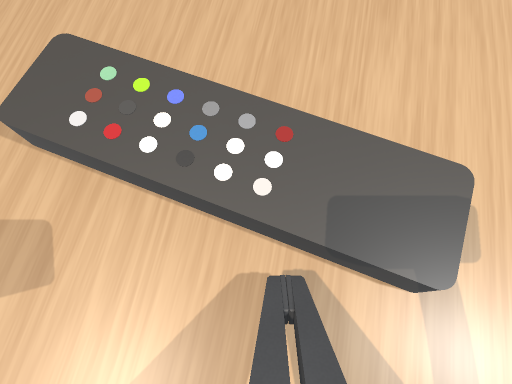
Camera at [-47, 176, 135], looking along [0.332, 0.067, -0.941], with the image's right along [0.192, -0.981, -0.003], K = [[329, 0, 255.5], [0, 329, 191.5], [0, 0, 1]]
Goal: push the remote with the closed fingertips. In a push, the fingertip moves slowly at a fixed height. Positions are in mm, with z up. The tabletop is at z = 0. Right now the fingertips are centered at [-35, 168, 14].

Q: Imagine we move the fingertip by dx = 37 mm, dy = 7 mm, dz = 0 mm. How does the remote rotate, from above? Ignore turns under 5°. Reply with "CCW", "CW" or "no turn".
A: CCW

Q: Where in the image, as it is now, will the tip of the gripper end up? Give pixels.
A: [283, 183]

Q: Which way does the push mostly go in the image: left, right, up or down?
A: up

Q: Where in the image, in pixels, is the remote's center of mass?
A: [228, 154]
